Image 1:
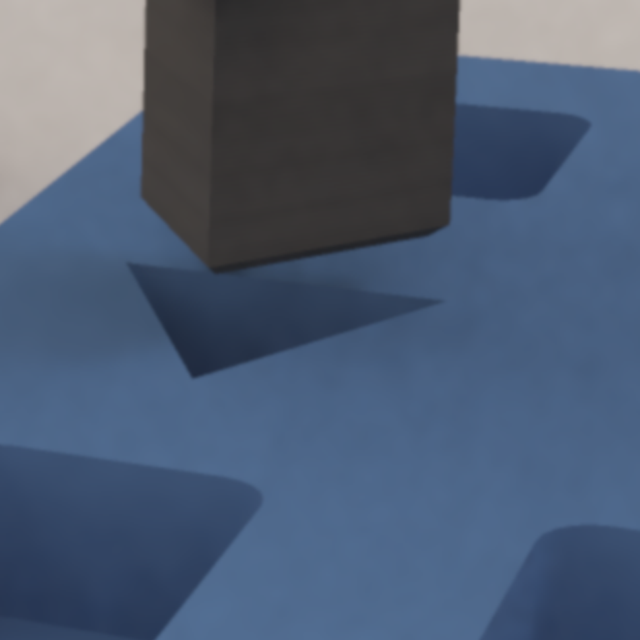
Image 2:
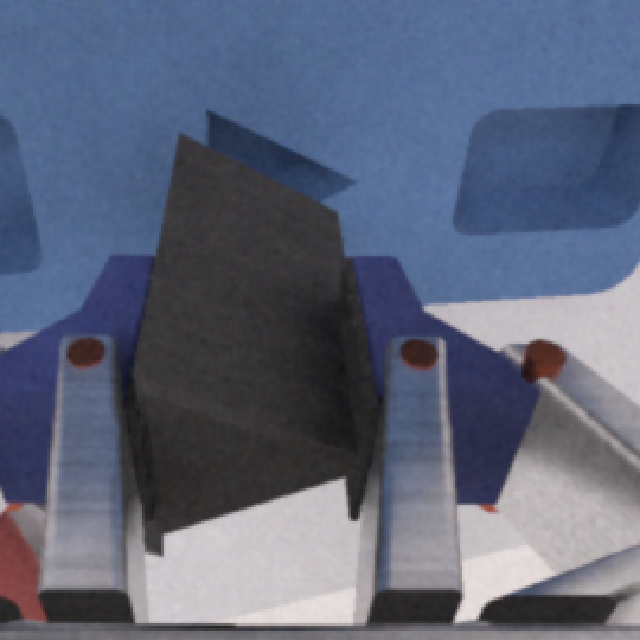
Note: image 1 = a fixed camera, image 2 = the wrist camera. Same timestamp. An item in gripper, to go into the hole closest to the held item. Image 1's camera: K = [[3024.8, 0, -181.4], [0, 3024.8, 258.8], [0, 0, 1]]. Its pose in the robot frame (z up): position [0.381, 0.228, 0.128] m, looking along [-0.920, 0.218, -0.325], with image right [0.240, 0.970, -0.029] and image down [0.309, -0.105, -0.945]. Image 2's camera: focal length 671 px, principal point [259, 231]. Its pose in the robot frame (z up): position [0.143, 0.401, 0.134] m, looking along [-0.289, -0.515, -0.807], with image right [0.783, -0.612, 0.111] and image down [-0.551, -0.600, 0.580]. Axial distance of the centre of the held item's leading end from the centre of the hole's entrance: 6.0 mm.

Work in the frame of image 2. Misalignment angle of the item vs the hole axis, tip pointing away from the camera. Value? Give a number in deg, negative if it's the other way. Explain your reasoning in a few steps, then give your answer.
If it were straight, the item would be seen about 34° from end-on
It's seen about 35° from end-on
Its rear end leans 35 - 34 = 1° farther from the camera, so its tip points closer to the camera
So: -1

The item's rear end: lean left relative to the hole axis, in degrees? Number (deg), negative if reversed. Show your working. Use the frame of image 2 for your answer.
Tip at [236, 207]
50 mm back along its center line: [226, 421]
If it were straight, that would be at [267, 415]
The difference has a component of 41.1 px left
At about 7.54 px/mm, that's 41.1 / 7.54 = 5.5 mm
Its rear end leans asin(5.5 / 50) = 6° that way, so its tip points right
So: 6

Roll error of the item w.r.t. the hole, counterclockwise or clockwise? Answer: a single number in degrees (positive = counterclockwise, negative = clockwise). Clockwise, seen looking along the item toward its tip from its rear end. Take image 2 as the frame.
0
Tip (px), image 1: [265, 240]
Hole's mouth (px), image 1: [254, 312]
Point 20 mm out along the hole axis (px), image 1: [258, 124]
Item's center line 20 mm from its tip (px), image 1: [271, 48]
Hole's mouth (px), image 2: [259, 187]
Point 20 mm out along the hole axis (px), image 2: [272, 246]
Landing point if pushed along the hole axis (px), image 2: [233, 190]
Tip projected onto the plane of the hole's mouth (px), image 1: [264, 295]

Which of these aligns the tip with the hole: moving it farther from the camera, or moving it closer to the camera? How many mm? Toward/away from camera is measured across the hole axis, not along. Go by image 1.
Closer, 5.2 mm

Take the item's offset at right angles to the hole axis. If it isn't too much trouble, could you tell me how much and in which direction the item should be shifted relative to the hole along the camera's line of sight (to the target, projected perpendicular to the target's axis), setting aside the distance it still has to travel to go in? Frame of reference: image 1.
5.2 mm toward the camera
